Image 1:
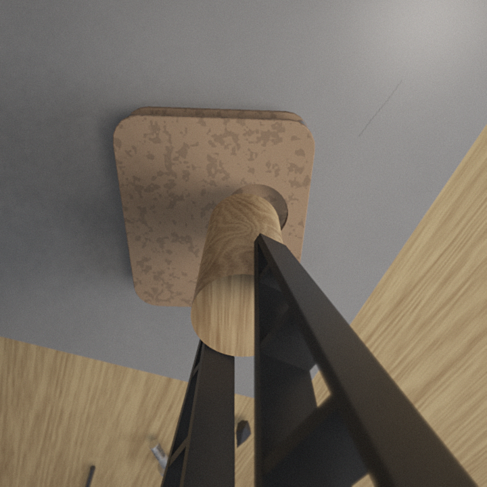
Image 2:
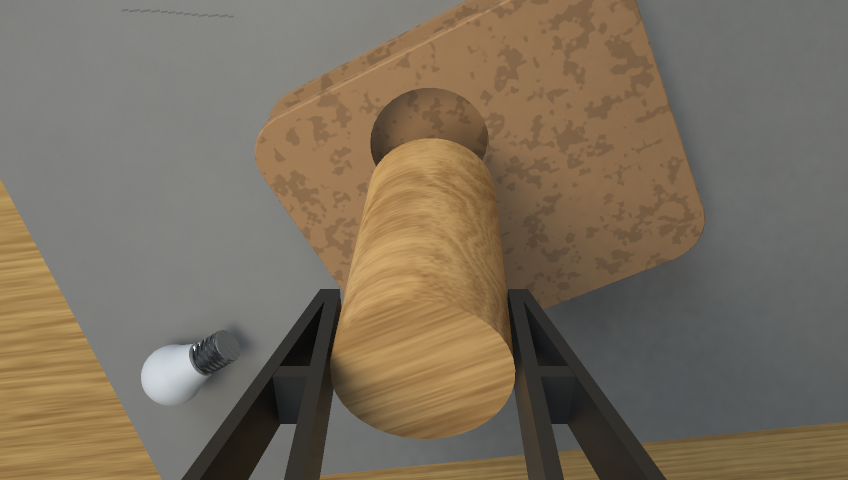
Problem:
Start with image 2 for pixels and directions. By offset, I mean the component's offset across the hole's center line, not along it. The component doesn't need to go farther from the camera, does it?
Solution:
No, it doesn't.
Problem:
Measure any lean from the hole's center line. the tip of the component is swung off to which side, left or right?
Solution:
right
